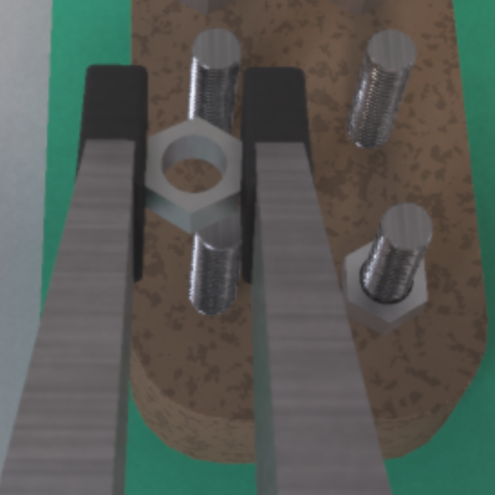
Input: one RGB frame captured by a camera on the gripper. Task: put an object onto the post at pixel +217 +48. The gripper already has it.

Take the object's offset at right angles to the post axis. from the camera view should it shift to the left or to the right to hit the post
to the right
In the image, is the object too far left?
Yes
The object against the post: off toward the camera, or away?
toward the camera
